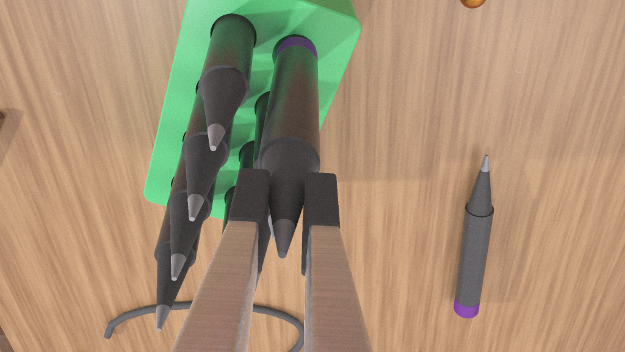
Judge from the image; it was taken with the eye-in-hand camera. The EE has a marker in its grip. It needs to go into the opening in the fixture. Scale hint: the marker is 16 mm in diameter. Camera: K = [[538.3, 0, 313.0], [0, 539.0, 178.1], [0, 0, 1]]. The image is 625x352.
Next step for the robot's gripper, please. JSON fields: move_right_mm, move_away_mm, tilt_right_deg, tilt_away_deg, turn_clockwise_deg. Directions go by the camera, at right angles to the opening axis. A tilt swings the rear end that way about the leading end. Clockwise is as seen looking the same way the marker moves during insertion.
{"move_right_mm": -0.9, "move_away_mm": 1.3, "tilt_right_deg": 3, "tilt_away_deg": 4, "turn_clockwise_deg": 0}
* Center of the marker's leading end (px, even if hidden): (297, 56)
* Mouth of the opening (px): (294, 56)
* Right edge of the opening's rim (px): (317, 54)
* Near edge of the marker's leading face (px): (295, 38)
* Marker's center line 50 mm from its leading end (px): (293, 108)
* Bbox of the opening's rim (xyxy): [272, 34, 317, 76]
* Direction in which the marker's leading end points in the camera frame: [0.00, -0.52, 0.86]
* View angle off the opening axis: 22 degrees
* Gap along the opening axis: 3.4 mm
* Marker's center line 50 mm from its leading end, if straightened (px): (302, 117)
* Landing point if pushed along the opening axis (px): (296, 52)
